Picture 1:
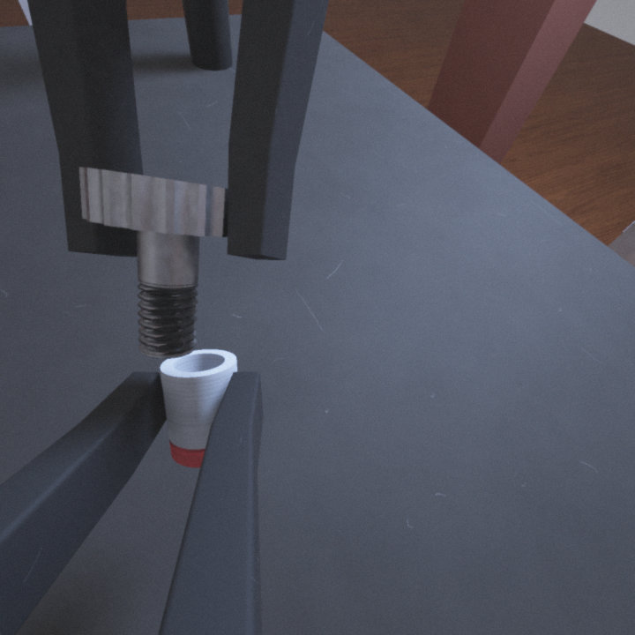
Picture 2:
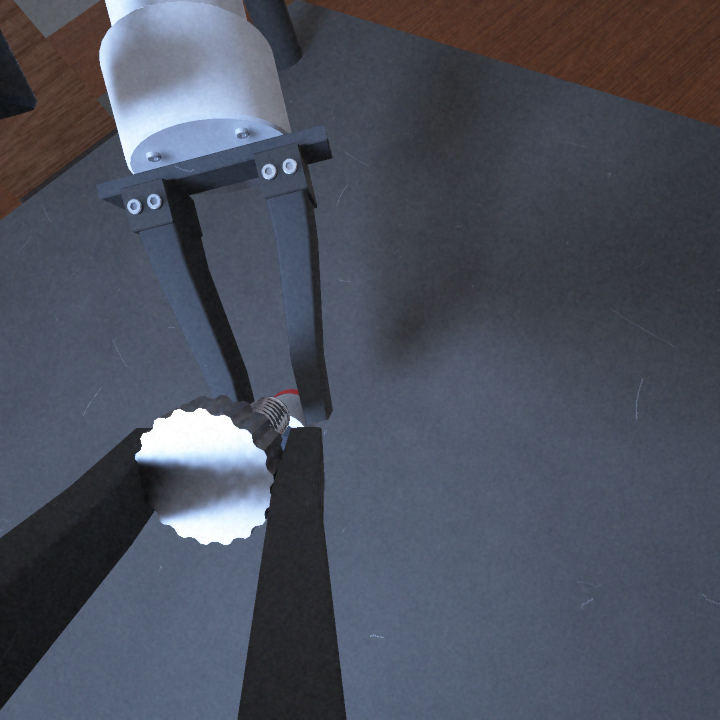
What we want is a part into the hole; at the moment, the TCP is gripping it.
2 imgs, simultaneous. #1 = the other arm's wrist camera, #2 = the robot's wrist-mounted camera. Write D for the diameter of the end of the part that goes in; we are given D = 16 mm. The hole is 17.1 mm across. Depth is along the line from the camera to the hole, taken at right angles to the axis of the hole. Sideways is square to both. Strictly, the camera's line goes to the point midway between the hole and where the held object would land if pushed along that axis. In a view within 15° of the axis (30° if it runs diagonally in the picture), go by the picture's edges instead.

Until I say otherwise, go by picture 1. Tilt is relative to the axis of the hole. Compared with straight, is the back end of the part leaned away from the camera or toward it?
Toward the camera

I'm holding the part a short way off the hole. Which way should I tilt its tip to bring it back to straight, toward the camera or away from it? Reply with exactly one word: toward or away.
toward

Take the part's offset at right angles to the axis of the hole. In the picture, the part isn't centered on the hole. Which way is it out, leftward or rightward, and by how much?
Leftward, 8.8 mm

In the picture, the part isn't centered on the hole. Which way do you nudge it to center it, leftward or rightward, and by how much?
Rightward, 8.8 mm

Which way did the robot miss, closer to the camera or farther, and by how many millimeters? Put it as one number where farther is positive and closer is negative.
-12.7 mm

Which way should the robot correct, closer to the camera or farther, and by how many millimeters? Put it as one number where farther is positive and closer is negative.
+12.7 mm

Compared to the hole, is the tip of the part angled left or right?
Left.

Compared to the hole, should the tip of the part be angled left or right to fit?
Right.
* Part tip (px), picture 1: [168, 348]
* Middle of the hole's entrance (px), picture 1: [199, 362]
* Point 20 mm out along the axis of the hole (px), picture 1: [194, 305]
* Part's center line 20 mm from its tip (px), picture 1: [168, 282]
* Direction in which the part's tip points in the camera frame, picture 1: [-0.14, 0.95, 0.29]
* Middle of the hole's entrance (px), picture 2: [278, 442]
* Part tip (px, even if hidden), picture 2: [270, 415]
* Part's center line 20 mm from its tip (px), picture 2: [247, 437]
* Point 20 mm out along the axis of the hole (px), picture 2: [266, 466]
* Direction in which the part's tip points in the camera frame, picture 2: [0.15, -0.21, 0.97]
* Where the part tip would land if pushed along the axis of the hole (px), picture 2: [276, 406]
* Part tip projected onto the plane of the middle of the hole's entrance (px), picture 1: [172, 380]

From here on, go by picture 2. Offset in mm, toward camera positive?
13.3 mm

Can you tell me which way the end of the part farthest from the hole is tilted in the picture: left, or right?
Left

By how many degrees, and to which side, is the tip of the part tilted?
7.3° to the right
